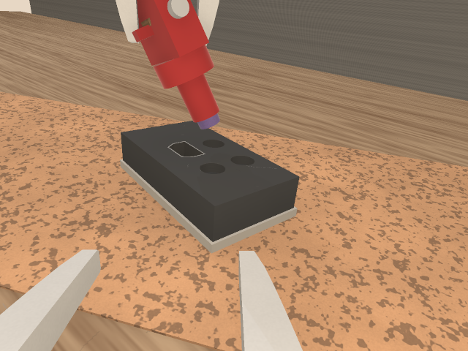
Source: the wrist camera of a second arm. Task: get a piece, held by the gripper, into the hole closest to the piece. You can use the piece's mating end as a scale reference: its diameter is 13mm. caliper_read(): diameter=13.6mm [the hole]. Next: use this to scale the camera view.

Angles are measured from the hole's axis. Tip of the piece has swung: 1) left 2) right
2
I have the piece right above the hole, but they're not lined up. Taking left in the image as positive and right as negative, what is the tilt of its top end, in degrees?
26°
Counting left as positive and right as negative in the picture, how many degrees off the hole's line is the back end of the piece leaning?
26°
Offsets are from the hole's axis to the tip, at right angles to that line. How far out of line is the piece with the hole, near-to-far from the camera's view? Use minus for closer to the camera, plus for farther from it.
-6.0 mm
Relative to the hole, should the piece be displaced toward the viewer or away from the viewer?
Away from the viewer
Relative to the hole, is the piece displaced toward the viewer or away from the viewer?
Toward the viewer
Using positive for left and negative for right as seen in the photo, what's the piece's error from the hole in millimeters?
+2.6 mm
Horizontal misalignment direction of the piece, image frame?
left
